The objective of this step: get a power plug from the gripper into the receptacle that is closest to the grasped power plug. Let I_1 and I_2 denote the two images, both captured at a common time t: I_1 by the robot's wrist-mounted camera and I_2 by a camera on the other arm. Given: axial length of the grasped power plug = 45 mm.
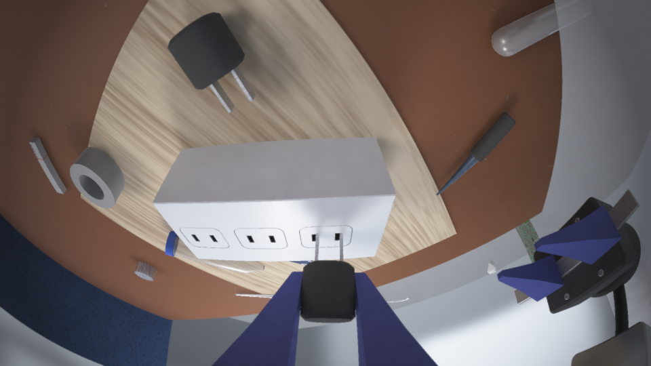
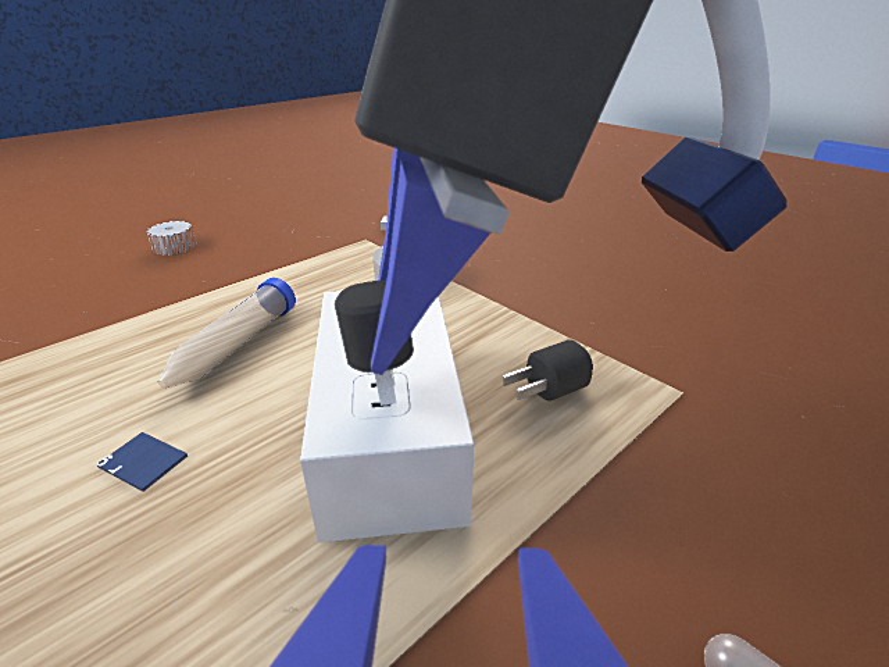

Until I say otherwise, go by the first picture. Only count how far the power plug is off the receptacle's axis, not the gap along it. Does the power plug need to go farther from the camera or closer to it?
Farther from the camera, by 3.0 mm.
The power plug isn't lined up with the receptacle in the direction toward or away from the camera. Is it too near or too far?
Too near
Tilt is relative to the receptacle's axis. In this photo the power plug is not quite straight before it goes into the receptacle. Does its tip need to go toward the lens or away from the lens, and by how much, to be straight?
Away from the lens, 5°
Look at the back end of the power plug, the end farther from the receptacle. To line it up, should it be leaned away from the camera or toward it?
Toward it
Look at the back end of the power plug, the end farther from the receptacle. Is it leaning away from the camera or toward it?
Away
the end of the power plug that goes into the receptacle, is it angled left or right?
right
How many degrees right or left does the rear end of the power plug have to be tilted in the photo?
4° right.
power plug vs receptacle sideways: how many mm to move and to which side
1.9 mm, left
